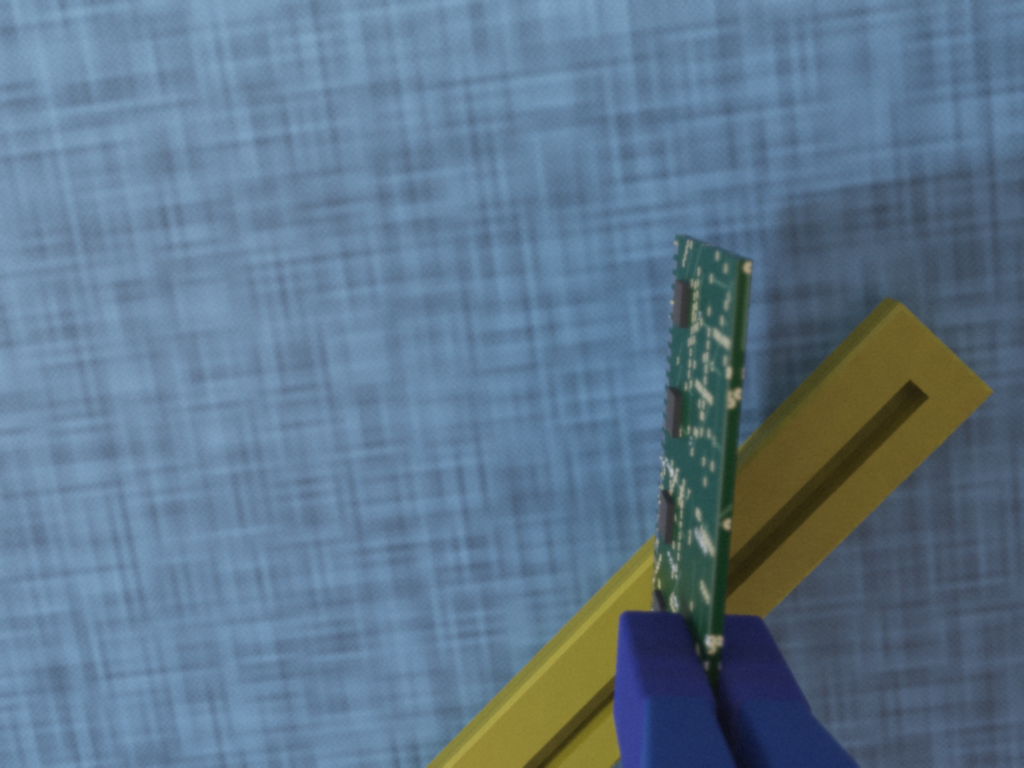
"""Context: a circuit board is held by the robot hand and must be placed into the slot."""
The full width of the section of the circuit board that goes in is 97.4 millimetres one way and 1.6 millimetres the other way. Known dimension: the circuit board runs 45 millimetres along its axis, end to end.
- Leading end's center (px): (657, 574)
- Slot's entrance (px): (674, 633)
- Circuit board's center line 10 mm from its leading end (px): (666, 599)
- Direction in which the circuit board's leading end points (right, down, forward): [0.01, -0.18, 0.98]
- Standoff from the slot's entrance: 1.7 mm
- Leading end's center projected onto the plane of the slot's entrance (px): (656, 569)
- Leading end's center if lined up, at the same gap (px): (675, 638)

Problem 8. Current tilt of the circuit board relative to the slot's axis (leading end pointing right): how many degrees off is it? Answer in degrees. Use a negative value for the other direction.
-1

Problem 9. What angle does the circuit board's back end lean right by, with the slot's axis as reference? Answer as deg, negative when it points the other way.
1

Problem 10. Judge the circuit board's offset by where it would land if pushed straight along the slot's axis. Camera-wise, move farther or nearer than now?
Farther

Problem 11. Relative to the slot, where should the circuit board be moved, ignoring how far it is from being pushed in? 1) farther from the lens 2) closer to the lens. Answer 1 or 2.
1

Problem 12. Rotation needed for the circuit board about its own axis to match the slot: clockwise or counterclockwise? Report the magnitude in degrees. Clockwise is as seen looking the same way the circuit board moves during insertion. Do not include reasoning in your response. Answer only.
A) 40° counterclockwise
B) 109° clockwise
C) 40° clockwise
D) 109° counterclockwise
C

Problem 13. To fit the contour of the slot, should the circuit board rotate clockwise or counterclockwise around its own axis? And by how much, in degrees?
Clockwise, 40°
